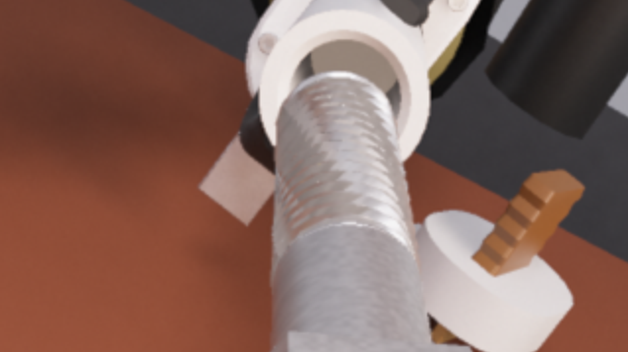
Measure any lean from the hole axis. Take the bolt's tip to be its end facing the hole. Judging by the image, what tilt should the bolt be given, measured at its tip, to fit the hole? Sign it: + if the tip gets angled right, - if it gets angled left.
5°

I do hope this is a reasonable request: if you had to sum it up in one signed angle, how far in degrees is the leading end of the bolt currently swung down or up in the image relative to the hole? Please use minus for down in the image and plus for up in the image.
+13°
